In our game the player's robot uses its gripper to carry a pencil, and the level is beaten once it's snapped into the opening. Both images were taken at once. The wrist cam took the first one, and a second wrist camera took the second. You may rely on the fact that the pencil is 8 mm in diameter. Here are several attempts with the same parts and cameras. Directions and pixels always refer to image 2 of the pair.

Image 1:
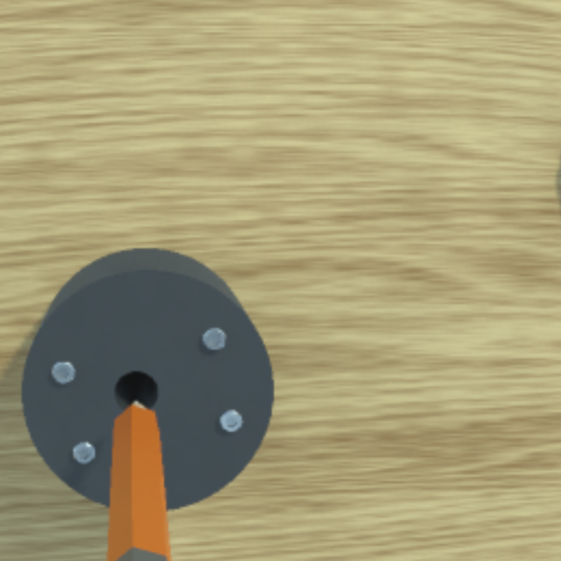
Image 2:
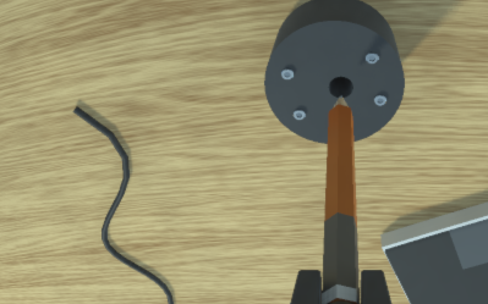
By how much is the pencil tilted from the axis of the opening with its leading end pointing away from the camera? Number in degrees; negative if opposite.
0.0
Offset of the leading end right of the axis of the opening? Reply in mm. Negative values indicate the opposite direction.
0
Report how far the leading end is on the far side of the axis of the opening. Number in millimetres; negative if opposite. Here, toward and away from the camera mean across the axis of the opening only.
0
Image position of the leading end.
(340, 97)

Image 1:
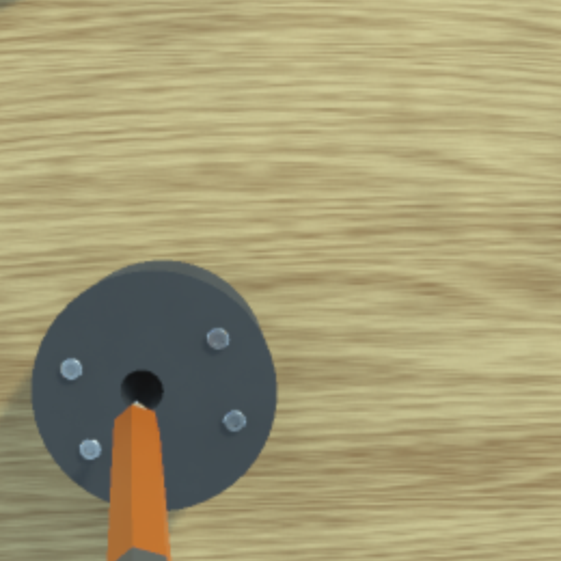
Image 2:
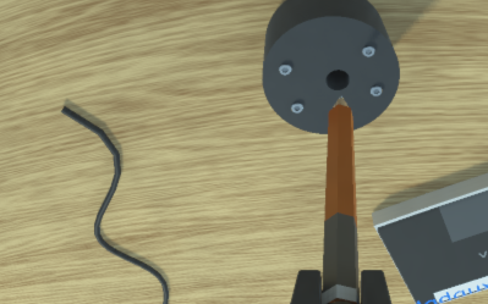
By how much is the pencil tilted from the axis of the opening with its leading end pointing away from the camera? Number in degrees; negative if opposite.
4.9
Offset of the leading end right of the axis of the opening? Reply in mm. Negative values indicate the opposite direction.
0
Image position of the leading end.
(340, 97)

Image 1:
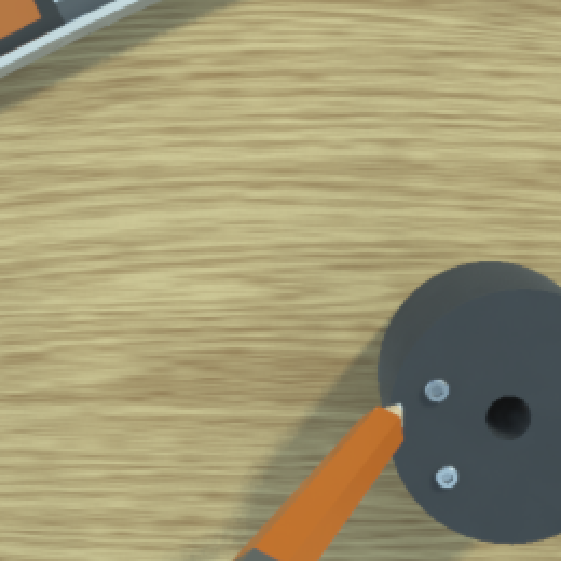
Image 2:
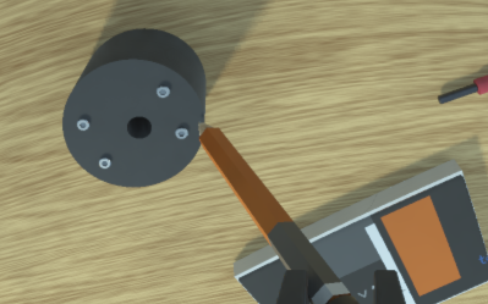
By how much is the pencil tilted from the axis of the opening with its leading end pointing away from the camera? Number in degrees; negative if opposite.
6.3
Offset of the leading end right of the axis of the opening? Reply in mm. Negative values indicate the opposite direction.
20
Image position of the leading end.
(199, 122)
